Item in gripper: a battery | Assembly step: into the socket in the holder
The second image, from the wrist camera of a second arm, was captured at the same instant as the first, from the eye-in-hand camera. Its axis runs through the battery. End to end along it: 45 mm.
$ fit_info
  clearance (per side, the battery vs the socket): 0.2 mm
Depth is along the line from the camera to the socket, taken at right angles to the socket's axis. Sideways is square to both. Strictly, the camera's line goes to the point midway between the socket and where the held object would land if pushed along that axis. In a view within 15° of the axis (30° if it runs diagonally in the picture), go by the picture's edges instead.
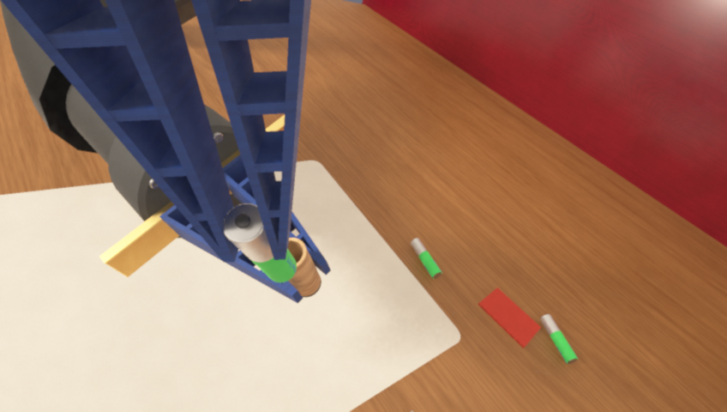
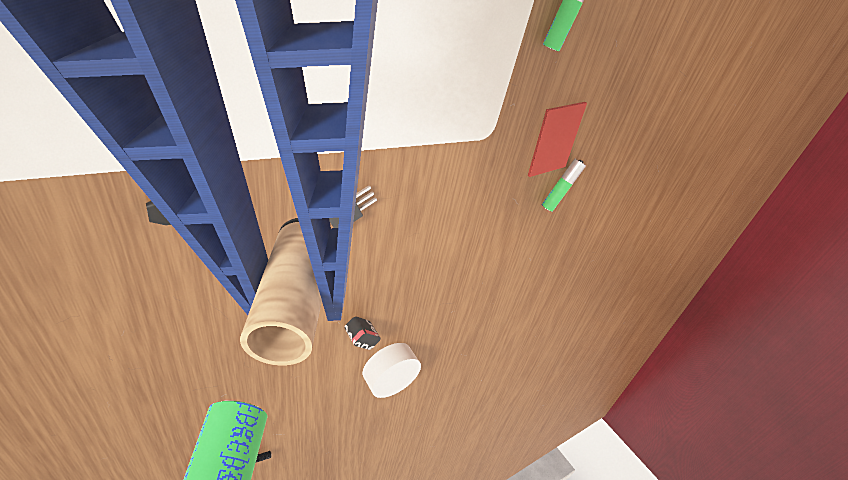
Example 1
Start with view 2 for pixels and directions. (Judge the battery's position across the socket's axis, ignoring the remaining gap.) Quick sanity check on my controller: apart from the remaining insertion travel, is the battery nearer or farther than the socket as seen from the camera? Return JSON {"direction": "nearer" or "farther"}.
{"direction": "farther"}
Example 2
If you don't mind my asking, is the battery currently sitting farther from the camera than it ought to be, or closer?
farther
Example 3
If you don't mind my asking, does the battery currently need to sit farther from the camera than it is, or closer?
closer
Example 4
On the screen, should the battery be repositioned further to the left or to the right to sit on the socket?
It should be repositioned further to the right.
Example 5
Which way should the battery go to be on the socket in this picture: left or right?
right
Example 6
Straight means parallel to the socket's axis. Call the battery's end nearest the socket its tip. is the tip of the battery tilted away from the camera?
no
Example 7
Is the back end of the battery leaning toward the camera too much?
No
